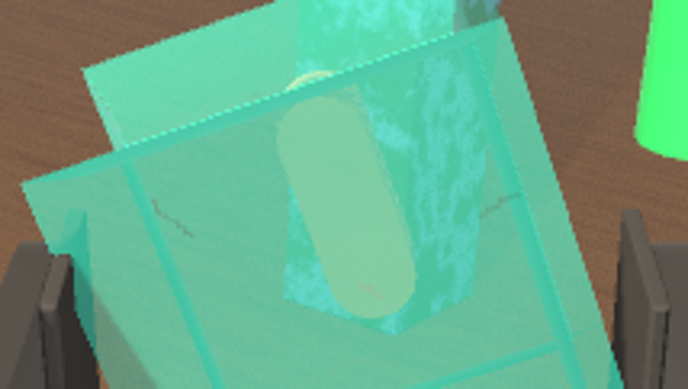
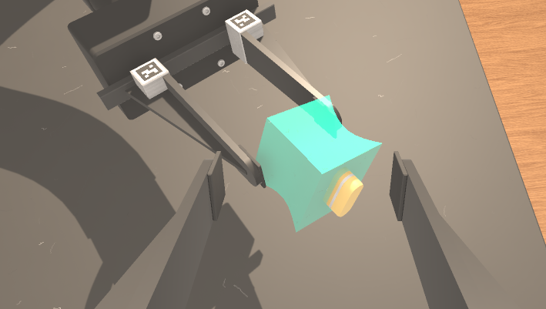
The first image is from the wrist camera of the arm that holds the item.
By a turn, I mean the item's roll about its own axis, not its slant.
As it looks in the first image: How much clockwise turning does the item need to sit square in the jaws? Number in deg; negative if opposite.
19
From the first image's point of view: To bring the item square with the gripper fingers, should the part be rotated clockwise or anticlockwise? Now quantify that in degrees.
Clockwise, 19 degrees
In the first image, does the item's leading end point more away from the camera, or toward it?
Away
